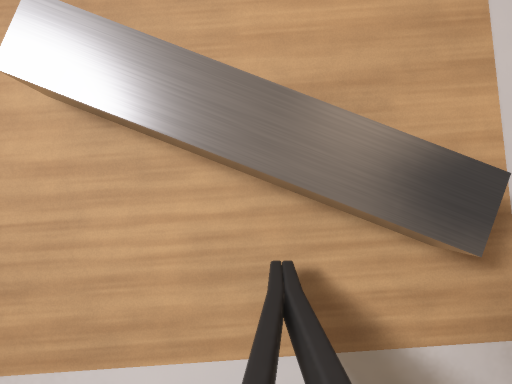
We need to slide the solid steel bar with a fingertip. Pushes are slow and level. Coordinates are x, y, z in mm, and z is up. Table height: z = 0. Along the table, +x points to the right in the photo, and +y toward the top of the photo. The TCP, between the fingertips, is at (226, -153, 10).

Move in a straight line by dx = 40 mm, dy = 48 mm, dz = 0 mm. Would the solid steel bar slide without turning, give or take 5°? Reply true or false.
false
